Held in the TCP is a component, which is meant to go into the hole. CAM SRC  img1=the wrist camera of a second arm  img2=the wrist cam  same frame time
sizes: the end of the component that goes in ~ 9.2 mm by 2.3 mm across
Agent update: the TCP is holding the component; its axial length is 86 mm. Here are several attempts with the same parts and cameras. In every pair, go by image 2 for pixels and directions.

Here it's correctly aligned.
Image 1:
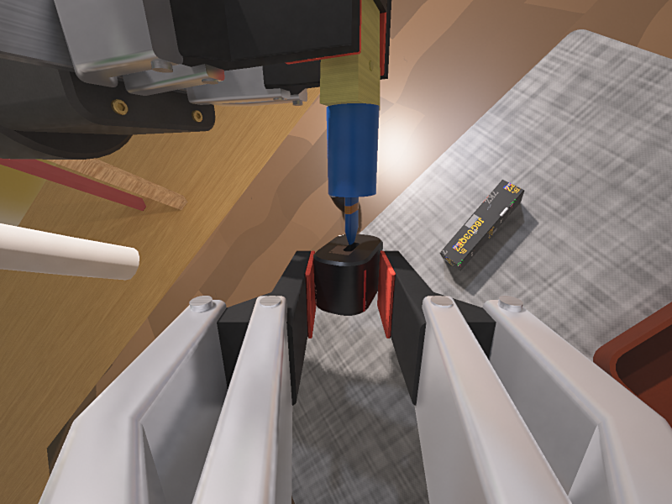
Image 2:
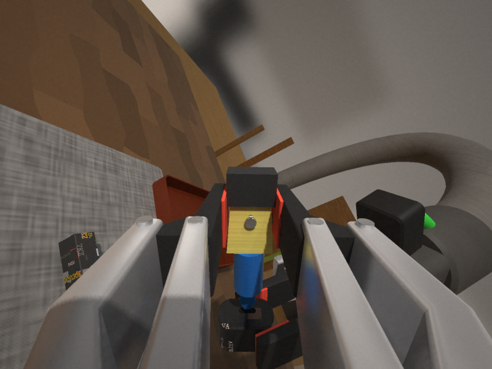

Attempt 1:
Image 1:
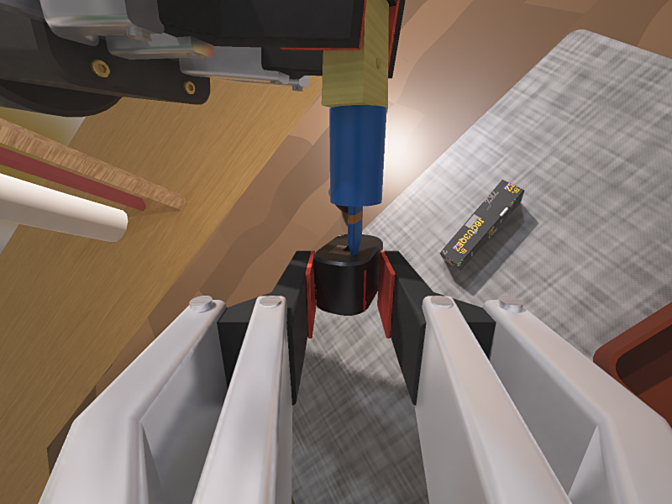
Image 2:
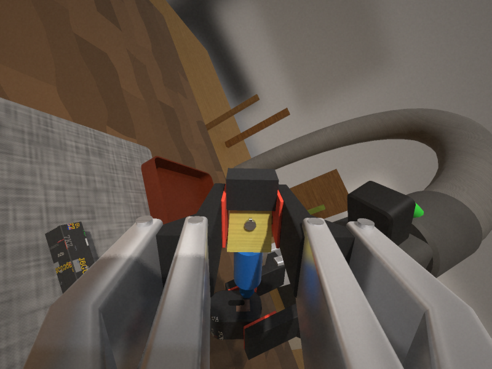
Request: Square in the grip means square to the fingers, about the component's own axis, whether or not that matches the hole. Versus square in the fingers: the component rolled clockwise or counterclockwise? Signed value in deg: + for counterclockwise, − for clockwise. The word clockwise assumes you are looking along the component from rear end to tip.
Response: 0

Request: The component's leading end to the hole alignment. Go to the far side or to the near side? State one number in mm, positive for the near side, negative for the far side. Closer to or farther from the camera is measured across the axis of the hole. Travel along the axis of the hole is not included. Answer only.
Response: 3.8

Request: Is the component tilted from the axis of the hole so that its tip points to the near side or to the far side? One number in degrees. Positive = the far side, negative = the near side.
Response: 0

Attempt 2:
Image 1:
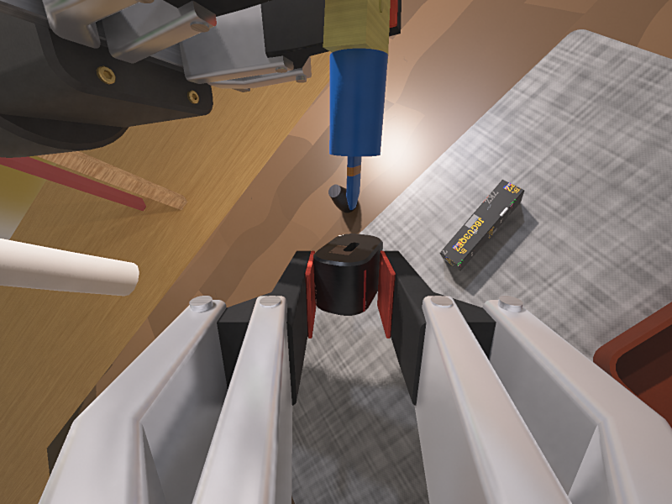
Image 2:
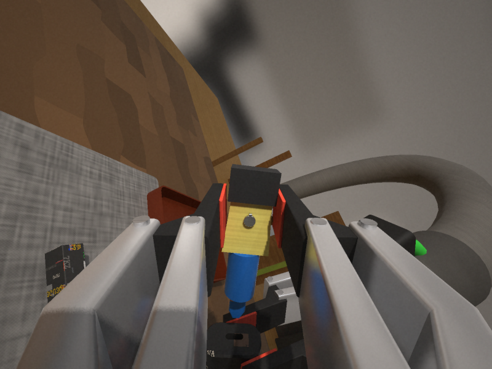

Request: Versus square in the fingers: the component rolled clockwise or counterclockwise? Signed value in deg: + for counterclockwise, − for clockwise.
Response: 0

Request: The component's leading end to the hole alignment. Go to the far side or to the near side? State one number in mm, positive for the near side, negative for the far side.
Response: 0.3

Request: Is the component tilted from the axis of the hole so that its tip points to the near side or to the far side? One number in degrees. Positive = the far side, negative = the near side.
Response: -3

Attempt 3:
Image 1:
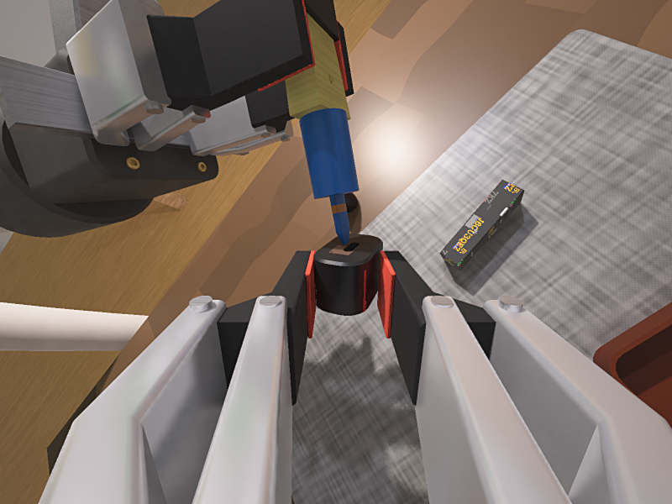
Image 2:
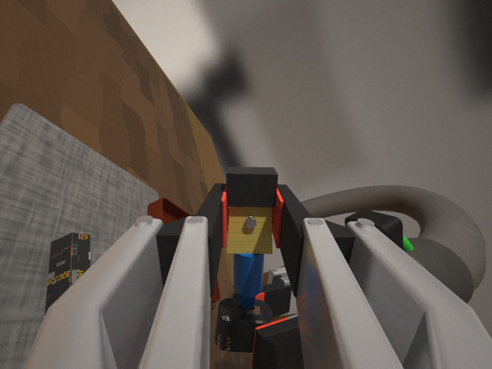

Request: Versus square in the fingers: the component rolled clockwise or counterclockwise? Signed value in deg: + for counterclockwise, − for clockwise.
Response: 0

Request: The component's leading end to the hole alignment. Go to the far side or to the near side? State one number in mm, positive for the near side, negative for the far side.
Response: -2.2

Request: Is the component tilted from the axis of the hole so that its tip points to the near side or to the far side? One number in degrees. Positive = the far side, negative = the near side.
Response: 14

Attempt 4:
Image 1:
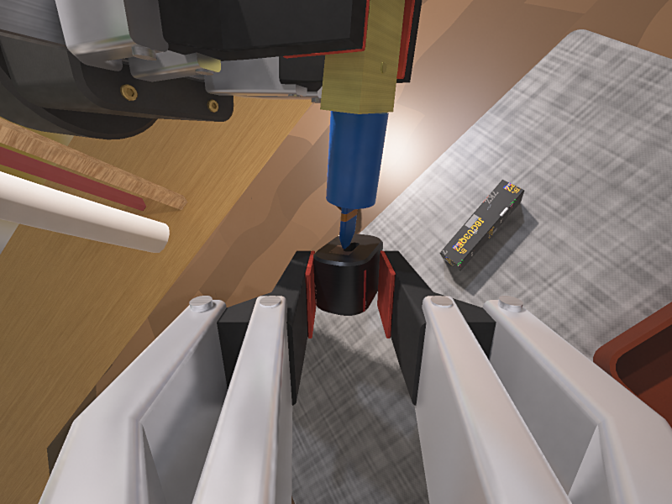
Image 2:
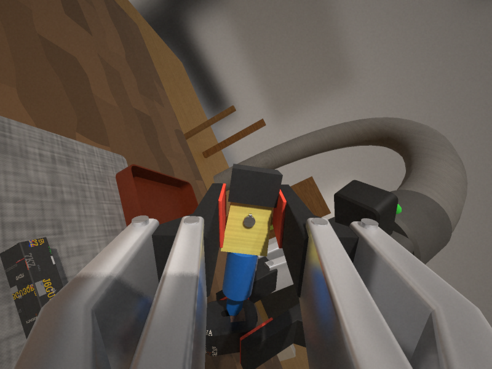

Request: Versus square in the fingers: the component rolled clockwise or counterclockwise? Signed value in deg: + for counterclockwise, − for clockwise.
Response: 1

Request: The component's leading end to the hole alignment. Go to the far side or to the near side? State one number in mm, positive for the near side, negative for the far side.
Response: -1.5

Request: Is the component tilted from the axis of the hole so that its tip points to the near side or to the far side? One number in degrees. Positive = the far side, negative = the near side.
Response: -9

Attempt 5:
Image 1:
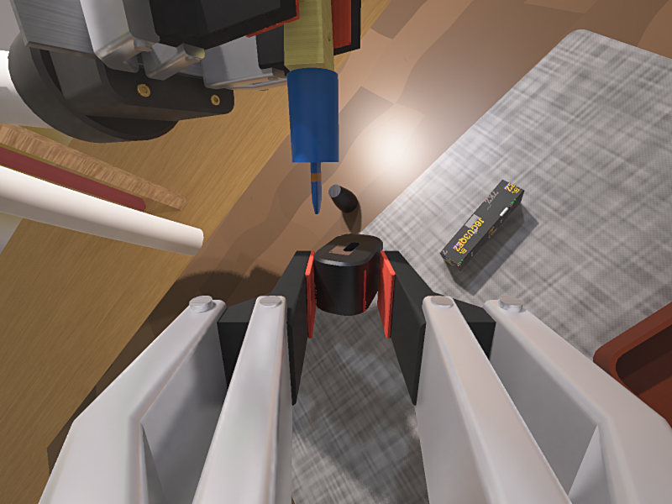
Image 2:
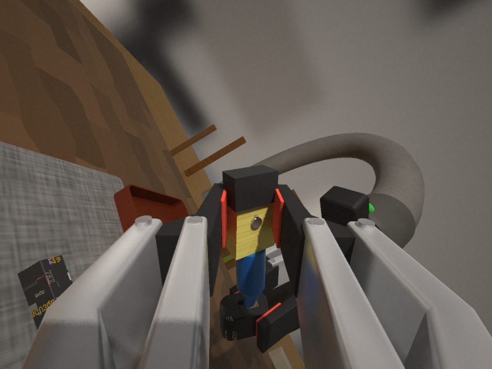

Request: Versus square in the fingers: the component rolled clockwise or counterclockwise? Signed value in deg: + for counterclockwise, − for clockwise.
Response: 29

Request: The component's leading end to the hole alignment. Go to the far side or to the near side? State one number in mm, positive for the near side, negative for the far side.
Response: -12.9

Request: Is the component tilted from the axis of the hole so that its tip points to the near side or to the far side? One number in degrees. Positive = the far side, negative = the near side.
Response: 1
